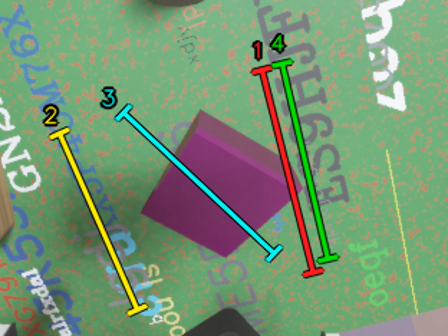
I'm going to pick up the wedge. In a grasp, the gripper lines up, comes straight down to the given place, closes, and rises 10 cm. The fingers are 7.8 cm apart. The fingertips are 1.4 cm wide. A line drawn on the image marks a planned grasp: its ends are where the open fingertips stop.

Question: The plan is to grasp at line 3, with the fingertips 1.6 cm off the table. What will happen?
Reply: It's held firmly, and lifts cleanly.
